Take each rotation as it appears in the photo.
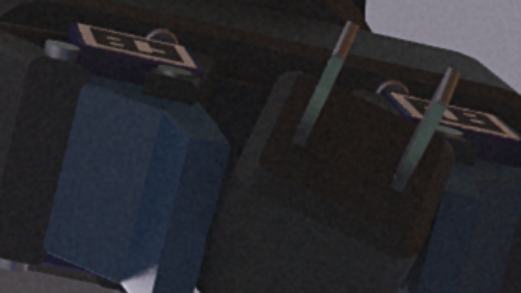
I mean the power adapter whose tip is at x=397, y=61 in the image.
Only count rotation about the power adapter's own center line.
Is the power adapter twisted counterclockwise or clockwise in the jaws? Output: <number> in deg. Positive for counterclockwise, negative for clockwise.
-17
